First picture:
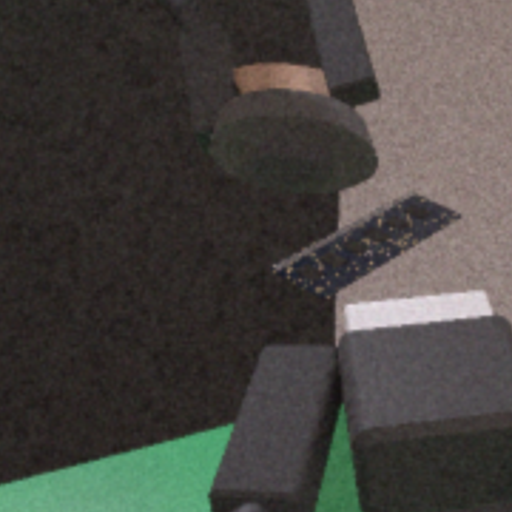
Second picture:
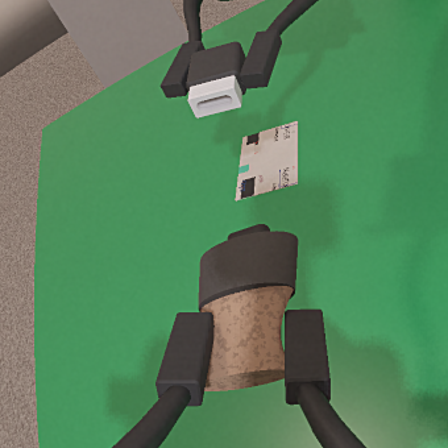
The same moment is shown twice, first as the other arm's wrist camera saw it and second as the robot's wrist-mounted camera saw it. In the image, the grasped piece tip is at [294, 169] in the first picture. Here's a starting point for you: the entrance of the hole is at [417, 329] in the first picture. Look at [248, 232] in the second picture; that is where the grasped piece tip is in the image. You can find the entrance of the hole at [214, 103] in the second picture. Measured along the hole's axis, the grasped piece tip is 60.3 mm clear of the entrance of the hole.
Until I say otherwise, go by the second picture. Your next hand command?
Roll the grasped piece 12° clockwise, as seen from its rear end. Move the grasped piece 13.0 mm left and 3.2 mm away from the camera. Then slide it straight in.
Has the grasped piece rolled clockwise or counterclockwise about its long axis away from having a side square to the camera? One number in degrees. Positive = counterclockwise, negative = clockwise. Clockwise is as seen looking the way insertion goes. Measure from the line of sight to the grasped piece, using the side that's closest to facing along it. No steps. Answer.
32
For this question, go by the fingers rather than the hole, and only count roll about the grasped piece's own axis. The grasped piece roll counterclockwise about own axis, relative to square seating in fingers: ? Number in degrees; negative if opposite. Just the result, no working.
26
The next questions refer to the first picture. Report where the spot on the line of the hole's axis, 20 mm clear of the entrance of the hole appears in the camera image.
[398, 257]
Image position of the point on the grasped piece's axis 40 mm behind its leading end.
[293, 92]
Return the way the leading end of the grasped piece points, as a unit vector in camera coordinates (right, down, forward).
[0.19, 0.41, -0.89]
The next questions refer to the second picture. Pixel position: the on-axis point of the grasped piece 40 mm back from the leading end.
[242, 364]
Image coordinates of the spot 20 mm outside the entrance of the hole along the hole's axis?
[210, 140]
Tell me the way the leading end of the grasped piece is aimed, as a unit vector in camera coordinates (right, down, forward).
[0.01, -0.80, 0.60]
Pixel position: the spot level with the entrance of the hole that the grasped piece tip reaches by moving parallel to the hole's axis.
[251, 98]
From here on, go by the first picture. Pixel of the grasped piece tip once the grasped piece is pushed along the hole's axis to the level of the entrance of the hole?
[312, 353]
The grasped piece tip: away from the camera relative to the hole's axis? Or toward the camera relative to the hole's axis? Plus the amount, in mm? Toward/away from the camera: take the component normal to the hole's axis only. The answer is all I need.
Away, 0.7 mm
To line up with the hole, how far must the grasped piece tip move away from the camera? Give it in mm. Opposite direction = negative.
-0.7
